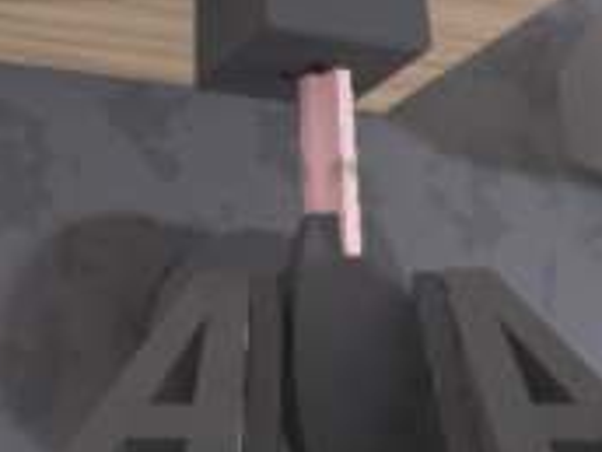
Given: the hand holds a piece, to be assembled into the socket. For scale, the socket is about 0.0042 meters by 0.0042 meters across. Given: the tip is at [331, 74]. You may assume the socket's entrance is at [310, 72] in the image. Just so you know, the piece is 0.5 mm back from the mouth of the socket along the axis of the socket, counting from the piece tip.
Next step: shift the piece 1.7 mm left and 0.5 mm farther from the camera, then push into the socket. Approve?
No. Tilt the piece's rear end 8° closer to the camera, pivoting on its tip. Then make that move, and slide it straight in.

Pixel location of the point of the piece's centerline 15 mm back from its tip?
[342, 275]

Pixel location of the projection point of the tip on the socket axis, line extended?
[310, 78]

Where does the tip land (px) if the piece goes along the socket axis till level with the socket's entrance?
[331, 69]
